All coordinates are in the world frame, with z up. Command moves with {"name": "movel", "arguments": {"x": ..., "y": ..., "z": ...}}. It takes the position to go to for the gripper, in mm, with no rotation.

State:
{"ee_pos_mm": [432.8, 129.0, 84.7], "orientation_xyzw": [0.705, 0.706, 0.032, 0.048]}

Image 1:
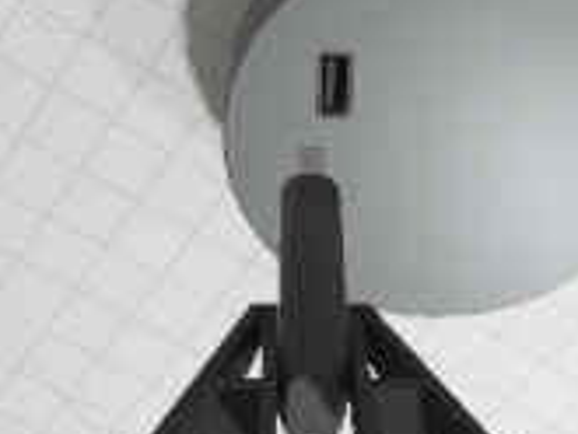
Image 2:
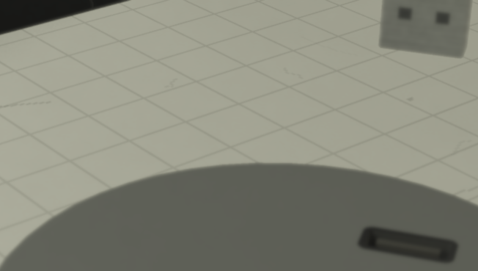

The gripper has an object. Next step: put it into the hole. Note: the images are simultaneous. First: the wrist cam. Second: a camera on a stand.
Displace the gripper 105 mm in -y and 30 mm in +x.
{"name": "movel", "arguments": {"x": 462.8, "y": 24.0, "z": 84.7}}

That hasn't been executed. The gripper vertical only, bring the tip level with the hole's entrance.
{"name": "movel", "arguments": {"x": 432.8, "y": 129.0, "z": 55.0}}

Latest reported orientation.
[0.705, 0.706, 0.032, 0.048]
